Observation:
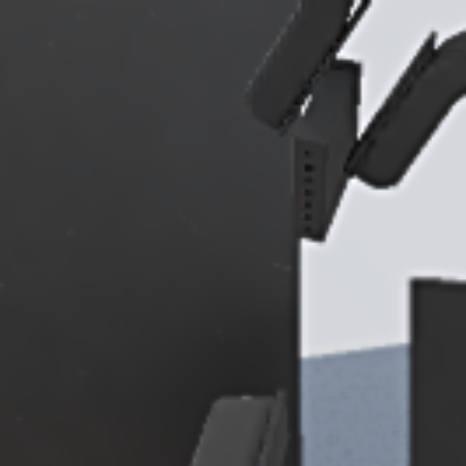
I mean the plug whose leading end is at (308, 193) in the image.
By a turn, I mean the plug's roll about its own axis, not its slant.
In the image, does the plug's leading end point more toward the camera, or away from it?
toward
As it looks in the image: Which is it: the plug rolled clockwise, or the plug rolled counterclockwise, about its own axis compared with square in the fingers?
counterclockwise
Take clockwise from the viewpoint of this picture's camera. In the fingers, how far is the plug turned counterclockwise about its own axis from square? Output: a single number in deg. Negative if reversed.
26
